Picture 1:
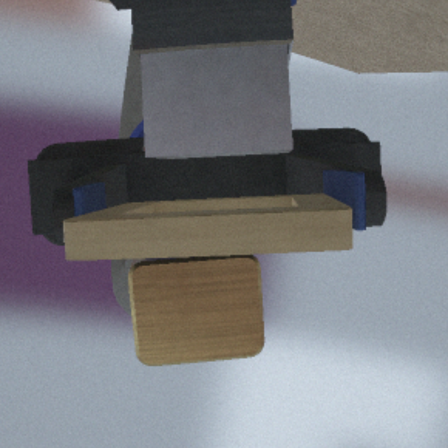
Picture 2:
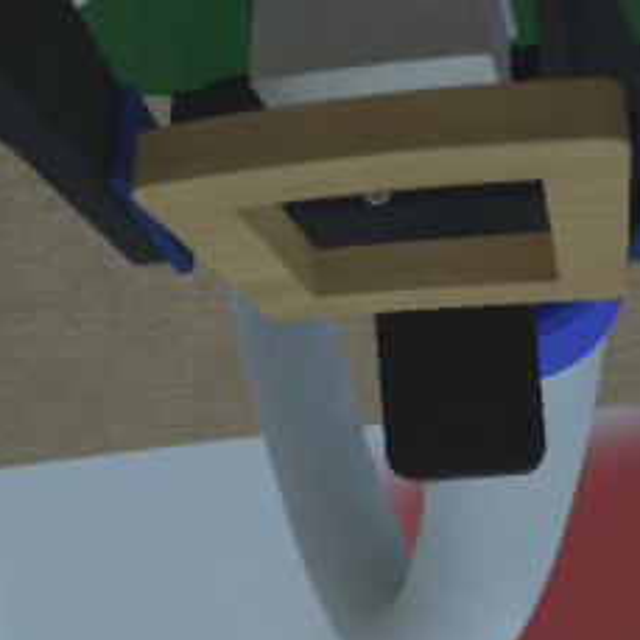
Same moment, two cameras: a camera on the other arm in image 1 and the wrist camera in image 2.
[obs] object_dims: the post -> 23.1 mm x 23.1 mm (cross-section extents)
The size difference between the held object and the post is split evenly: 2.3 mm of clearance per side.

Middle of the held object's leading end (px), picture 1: (216, 204)
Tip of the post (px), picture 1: (224, 154)
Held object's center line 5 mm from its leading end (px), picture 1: (217, 232)
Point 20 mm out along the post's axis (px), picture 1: (229, 267)
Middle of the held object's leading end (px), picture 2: (411, 191)
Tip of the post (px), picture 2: (392, 119)
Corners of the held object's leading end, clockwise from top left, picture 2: (126, 131), (624, 74), (623, 252), (273, 276)
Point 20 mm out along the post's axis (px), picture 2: (394, 297)
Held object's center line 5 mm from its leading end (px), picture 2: (412, 236)
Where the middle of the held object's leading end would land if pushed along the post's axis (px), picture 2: (410, 117)
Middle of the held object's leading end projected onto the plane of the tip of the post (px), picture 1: (213, 155)
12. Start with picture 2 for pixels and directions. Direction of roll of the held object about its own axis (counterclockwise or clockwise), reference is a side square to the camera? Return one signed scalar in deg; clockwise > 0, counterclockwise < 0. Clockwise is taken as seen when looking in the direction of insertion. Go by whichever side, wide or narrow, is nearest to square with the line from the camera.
-10.3
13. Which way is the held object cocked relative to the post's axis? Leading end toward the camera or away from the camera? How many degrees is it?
0.0°
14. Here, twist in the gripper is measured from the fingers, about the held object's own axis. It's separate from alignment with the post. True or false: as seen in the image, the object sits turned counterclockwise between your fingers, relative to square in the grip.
True
